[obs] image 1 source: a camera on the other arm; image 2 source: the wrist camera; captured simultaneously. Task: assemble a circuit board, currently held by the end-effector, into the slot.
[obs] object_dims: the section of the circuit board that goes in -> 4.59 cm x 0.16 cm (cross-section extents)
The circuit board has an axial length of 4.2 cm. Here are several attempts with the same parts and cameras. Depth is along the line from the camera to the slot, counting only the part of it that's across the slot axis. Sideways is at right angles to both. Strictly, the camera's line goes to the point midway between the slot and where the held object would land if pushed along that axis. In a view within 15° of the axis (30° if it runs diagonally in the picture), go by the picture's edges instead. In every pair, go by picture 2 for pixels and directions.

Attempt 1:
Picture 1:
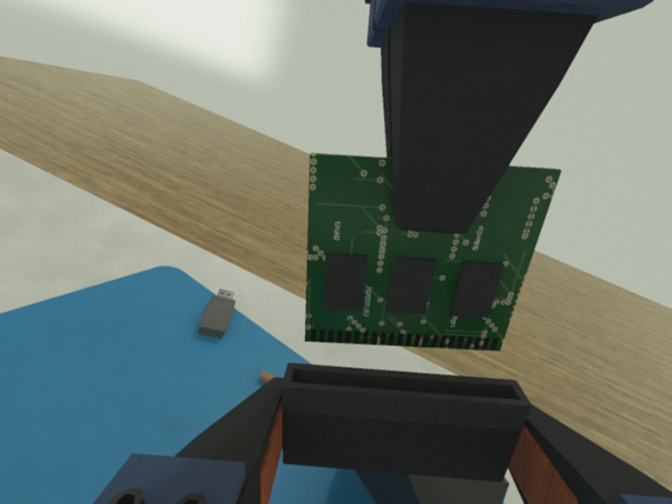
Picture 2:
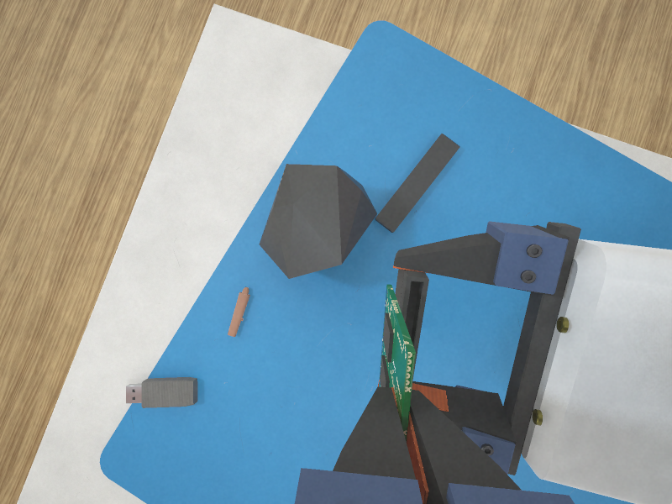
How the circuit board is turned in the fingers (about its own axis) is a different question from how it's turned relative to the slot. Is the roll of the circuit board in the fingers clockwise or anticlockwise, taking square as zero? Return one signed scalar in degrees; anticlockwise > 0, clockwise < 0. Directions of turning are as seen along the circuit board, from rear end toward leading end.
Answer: 2

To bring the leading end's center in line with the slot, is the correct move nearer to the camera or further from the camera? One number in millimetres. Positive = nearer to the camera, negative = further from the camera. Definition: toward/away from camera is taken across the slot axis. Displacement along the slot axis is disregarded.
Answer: -2.8
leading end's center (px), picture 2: [383, 348]
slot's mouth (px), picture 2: [407, 347]
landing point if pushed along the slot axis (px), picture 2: [383, 343]

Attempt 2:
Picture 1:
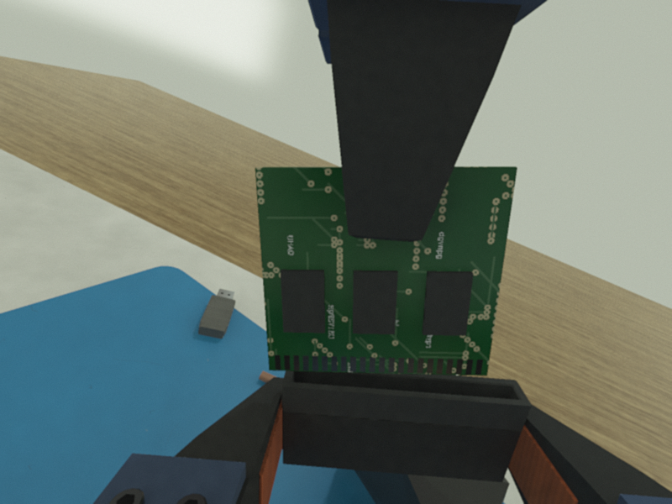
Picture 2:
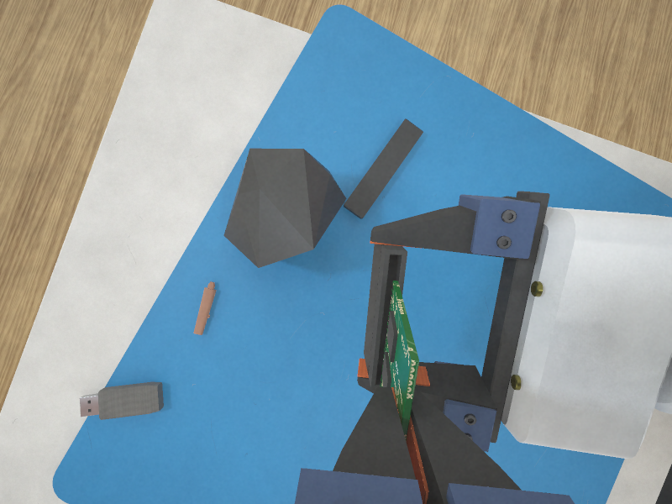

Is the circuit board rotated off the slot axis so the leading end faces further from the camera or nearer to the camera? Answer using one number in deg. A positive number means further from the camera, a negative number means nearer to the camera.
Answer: -1

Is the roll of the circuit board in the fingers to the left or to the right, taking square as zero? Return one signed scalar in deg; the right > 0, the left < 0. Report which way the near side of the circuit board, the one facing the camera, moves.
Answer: 0

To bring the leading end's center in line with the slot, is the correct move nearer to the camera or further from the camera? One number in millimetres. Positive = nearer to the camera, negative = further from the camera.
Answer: 5.5
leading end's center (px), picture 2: [387, 343]
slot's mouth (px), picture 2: [388, 323]
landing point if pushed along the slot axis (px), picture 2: [386, 339]
